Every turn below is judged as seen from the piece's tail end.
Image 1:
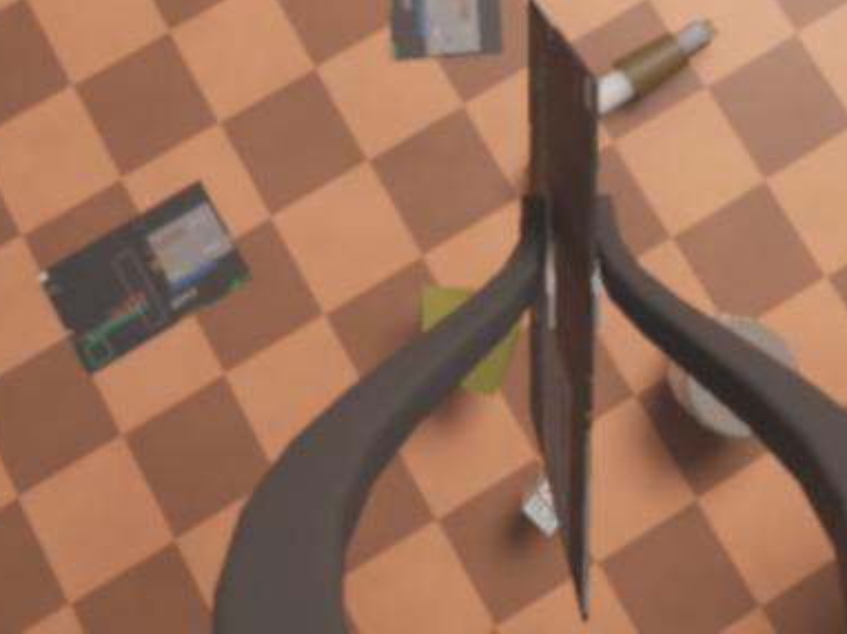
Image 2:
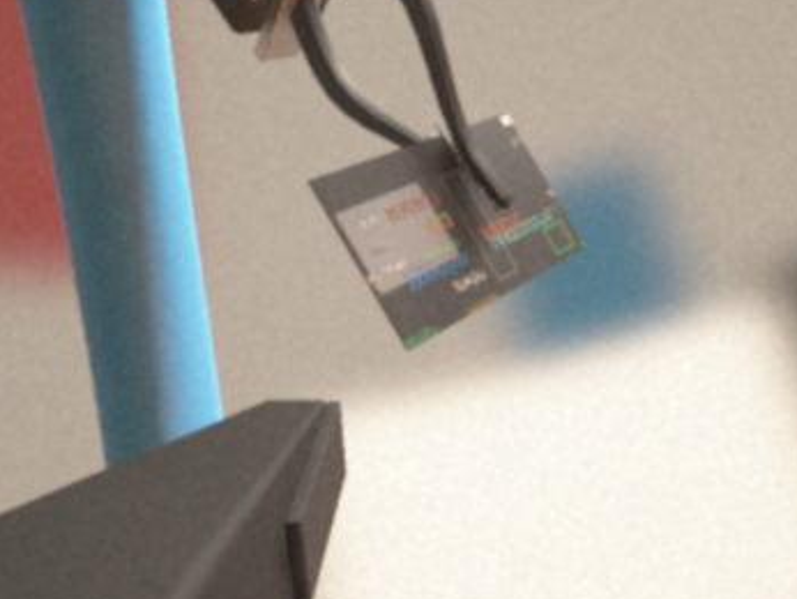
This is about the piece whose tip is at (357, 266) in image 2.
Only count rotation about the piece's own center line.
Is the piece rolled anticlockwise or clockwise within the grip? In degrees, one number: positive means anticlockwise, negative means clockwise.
+9
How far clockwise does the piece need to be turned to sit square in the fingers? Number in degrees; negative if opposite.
+9
